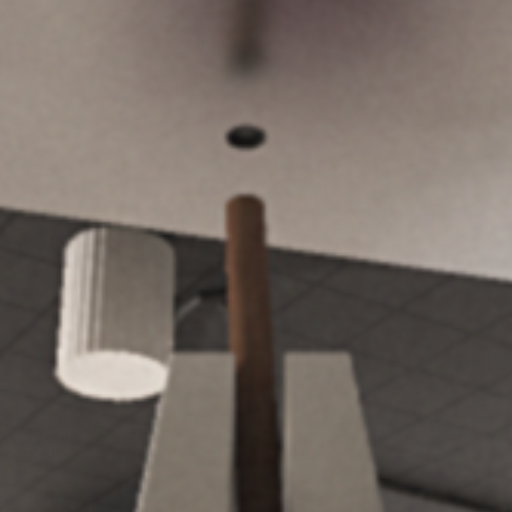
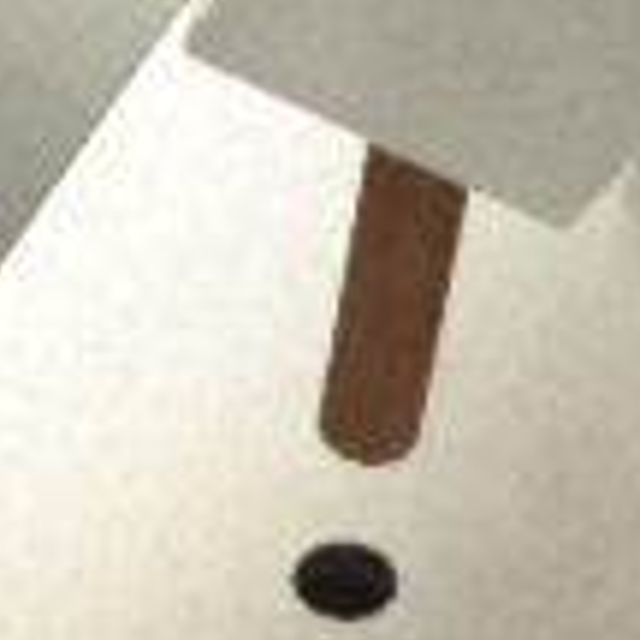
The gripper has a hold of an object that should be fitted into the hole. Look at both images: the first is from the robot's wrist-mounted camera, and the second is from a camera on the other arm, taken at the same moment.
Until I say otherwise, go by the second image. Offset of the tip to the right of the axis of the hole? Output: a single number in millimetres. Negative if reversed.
0.5

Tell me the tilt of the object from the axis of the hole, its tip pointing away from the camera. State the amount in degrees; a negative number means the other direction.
3

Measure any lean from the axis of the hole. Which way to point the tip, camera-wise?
Toward the camera.

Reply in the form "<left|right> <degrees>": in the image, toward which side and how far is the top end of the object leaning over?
right 4
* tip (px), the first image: x=244, y=206
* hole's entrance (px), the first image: x=246, y=137
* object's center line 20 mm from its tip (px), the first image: x=252, y=363
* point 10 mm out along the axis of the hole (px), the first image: x=246, y=211
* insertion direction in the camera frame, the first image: [0.02, -0.89, 0.46]
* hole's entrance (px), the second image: x=345, y=580
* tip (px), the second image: x=368, y=426
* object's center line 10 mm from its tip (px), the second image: x=399, y=263
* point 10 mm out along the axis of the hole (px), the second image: x=357, y=420
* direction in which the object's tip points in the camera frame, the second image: [-0.13, 0.62, 0.77]
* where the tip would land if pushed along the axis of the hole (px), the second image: x=356, y=579
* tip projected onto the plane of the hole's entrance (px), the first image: x=244, y=135

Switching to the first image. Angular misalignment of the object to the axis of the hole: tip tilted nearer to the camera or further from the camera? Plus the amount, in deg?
4° further
